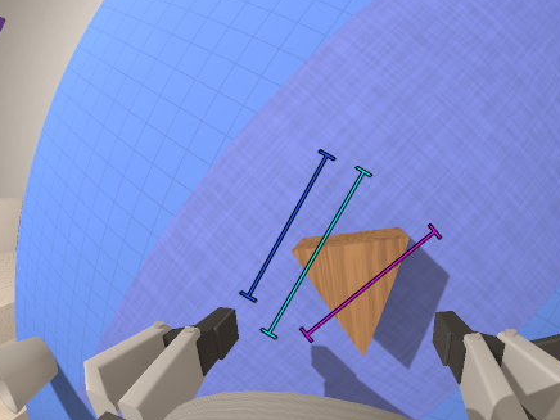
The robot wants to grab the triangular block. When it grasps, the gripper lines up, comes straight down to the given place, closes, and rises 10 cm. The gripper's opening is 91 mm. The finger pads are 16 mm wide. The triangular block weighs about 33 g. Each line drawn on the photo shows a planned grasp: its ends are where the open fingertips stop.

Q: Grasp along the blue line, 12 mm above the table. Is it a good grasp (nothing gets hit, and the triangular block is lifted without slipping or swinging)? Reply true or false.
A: false
